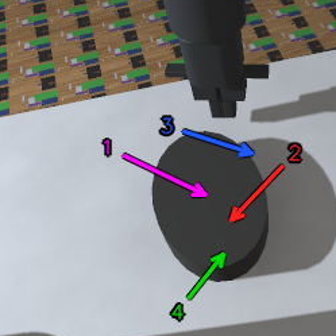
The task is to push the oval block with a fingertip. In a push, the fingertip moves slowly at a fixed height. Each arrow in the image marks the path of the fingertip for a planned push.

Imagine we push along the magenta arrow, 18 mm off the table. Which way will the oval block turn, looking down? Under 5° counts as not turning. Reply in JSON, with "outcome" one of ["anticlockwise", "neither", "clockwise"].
{"outcome": "neither"}
